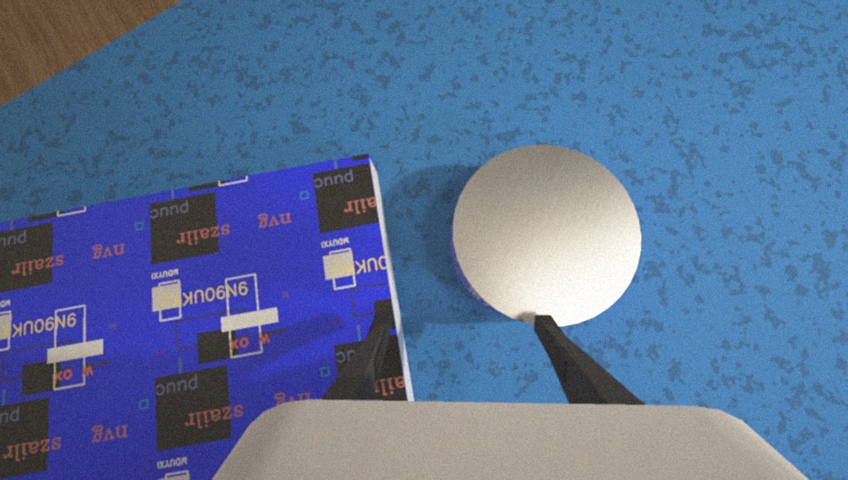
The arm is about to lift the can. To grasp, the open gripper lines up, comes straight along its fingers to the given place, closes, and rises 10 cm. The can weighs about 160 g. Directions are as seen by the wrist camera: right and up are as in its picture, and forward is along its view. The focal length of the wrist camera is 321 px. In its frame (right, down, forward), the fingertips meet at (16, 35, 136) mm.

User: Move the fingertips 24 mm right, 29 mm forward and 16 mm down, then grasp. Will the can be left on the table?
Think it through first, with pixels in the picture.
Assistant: Open fingertips: (443, 338) and (560, 339)
Their height above the table: 9 mm
Way in: clear.
Between the pads: nothing. They close 8 mm to the side of it.
Answer: Yes.

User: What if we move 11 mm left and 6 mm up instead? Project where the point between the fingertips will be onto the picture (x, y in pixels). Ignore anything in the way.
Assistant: (436, 307)

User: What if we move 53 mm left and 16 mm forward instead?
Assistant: (344, 313)

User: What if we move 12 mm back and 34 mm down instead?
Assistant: (465, 417)

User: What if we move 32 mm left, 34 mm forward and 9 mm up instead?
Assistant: (394, 288)

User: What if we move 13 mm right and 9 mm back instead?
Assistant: (496, 327)
